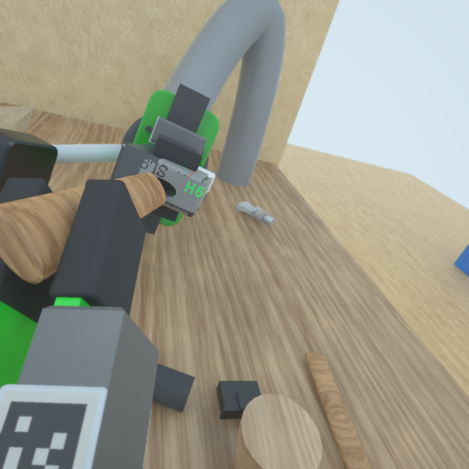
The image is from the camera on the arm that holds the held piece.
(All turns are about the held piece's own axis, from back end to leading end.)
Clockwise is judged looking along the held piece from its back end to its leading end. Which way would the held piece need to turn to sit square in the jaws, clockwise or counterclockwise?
Clockwise

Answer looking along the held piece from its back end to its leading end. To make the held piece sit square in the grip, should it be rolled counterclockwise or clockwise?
Clockwise

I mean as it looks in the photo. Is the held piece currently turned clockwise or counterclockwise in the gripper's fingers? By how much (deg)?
28° counterclockwise
